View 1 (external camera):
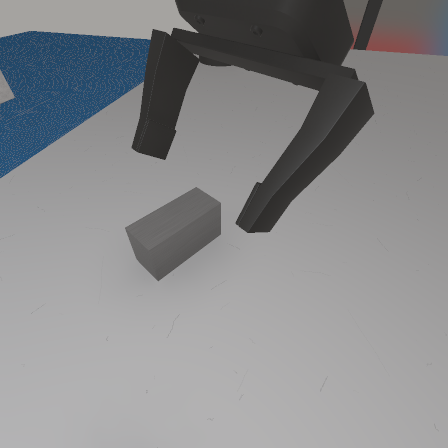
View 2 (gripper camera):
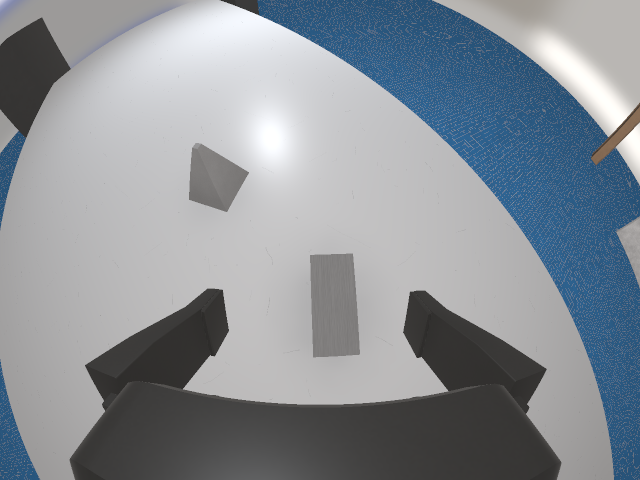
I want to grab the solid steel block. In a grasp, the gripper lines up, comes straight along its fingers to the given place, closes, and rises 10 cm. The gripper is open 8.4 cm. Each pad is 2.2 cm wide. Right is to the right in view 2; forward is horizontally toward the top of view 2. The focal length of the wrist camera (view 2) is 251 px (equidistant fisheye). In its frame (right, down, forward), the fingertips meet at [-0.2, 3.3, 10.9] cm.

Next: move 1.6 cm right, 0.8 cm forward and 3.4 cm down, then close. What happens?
It's held firmly, and lifts cleanly.
